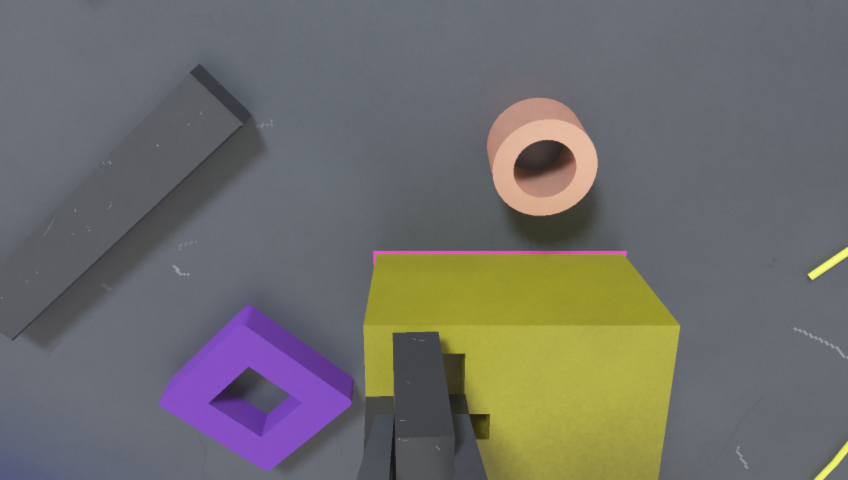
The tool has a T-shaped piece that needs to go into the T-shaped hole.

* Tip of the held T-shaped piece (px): (415, 376)
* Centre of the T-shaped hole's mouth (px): (441, 397)
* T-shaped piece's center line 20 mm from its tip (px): (420, 431)
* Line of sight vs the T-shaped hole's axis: 33°
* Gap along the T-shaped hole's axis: 5.3 mm
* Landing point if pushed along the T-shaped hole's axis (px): (415, 364)
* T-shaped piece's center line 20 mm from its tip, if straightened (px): (414, 428)
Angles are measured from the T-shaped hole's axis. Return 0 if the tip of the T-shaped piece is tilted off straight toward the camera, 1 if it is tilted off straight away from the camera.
0
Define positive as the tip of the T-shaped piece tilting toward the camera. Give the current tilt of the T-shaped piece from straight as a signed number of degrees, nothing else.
2
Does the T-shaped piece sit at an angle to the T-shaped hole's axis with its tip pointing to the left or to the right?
Left
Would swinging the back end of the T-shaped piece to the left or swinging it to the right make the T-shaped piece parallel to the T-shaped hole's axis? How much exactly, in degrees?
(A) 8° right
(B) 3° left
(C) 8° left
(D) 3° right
B
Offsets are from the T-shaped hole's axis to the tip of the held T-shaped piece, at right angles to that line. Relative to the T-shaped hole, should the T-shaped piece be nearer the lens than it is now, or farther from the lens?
Farther
